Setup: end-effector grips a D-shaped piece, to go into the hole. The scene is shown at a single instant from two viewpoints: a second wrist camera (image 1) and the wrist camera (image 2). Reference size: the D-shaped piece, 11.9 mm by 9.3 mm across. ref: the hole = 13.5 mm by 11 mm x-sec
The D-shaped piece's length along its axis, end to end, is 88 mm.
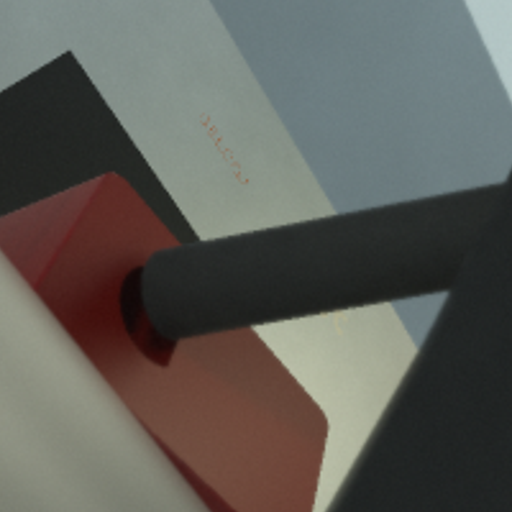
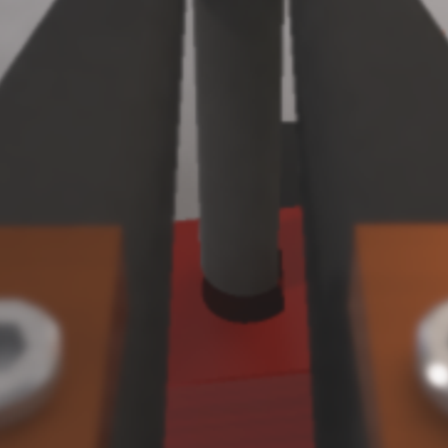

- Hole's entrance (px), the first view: (158, 316)
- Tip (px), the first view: (171, 294)
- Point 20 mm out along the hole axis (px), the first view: (297, 263)
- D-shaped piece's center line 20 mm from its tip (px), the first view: (316, 266)
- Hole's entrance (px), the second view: (251, 282)
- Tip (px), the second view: (244, 259)
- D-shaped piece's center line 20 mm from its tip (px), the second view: (244, 149)
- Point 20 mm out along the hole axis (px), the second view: (228, 165)
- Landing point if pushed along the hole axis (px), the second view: (246, 267)
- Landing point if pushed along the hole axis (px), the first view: (161, 297)
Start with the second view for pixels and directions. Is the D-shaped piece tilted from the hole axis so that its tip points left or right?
Left
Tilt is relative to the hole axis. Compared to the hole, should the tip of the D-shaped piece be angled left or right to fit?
Right.
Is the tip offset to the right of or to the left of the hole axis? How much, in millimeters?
0.3 mm left
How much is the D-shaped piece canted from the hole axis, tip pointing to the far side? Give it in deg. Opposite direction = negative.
6
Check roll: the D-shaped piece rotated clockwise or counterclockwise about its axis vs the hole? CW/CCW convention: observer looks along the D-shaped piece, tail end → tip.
Counterclockwise
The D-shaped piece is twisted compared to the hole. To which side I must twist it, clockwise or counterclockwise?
Clockwise
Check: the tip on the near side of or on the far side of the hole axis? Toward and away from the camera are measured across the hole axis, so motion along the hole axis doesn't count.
Far side
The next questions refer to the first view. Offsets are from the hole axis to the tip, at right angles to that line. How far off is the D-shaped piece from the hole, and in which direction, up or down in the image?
2.1 mm up
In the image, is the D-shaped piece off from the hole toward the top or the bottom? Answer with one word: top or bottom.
top
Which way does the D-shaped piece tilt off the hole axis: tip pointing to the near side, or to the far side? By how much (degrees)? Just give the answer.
0°
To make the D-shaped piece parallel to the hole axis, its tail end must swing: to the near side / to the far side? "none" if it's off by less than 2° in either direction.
none
